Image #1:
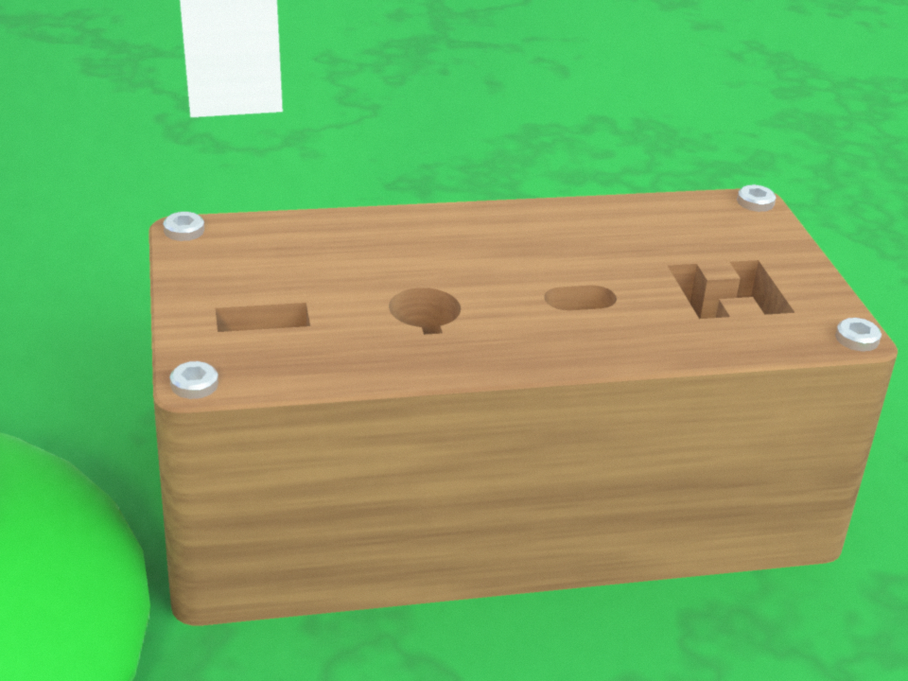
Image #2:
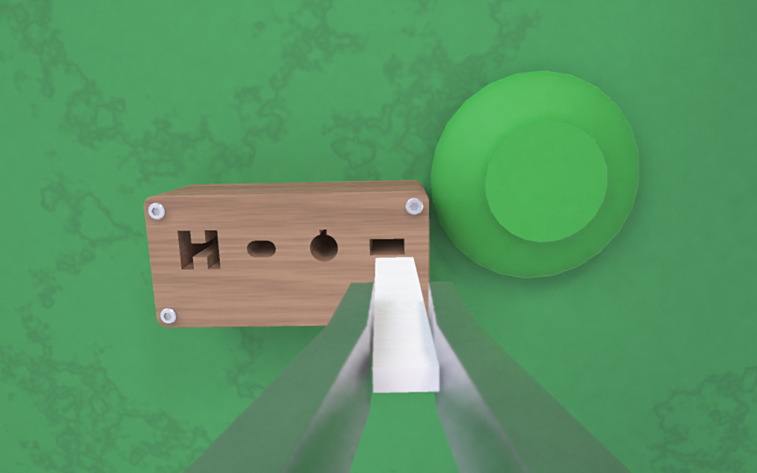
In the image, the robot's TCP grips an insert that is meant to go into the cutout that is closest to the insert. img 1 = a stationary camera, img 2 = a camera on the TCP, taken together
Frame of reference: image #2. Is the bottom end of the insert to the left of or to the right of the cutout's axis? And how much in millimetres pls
2.8 mm right
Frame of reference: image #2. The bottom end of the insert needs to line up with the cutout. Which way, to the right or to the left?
Left
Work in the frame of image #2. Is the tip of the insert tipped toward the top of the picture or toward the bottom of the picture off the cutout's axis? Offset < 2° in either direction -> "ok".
ok
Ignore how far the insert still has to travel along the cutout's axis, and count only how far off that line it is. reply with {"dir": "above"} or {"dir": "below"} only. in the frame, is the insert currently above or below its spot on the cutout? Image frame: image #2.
{"dir": "above"}
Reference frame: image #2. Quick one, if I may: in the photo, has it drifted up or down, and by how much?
Up, 2.3 mm
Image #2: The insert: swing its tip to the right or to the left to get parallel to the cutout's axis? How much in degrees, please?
2° right
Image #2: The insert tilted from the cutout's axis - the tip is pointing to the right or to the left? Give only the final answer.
Left
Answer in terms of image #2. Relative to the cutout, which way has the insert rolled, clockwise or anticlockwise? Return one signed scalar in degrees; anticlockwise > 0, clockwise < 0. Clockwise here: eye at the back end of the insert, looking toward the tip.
0
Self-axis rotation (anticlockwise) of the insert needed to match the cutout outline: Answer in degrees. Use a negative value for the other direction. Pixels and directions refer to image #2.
0
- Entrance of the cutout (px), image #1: (262, 317)
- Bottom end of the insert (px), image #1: (235, 106)
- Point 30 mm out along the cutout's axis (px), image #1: (257, 129)
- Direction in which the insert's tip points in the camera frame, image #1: [-0.02, 0.83, 0.55]
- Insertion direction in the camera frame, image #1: [-0.05, 0.82, 0.56]
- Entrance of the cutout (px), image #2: (387, 246)
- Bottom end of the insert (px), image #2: (394, 264)
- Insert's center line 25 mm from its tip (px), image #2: (397, 290)
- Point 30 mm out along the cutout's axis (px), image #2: (385, 267)
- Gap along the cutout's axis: 34.4 mm
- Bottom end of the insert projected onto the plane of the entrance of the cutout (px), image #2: (394, 241)
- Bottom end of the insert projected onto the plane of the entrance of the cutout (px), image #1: (243, 326)
